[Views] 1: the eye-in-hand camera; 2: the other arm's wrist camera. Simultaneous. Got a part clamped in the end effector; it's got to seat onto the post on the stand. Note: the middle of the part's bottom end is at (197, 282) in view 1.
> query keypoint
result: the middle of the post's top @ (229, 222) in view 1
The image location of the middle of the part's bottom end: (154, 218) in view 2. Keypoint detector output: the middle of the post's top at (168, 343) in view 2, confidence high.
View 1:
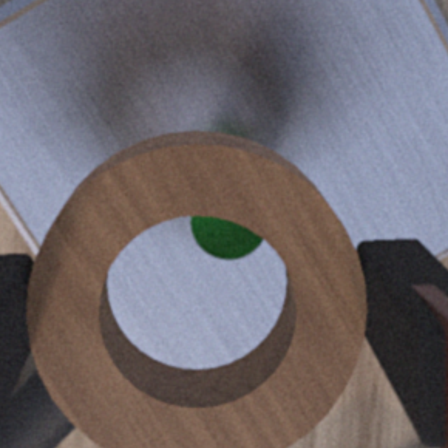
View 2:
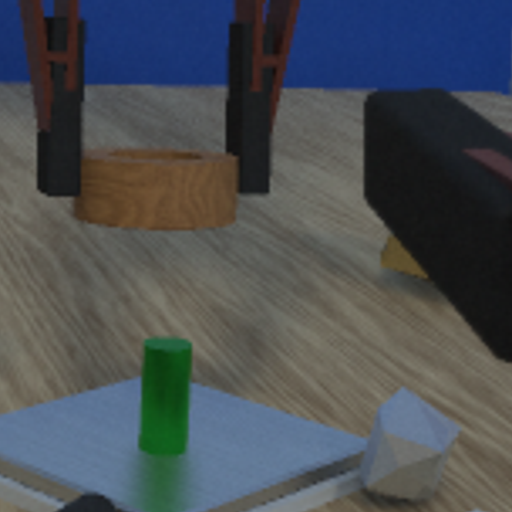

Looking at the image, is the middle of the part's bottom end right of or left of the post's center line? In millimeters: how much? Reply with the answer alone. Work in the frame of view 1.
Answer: 4.6 mm left
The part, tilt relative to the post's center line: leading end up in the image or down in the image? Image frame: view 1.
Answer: down
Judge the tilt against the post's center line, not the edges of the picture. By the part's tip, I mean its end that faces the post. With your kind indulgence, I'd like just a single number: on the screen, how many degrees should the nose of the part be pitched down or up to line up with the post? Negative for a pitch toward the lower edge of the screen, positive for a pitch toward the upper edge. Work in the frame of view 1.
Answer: +4°
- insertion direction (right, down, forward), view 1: [-0.07, -0.21, 0.97]
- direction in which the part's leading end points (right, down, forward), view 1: [-0.08, -0.15, 0.99]
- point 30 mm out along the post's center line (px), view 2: (174, 206)
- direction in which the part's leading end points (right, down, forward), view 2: [-0.03, 1.00, 0.01]
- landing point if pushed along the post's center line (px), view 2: (148, 344)
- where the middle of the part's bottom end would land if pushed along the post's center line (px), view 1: (195, 224)
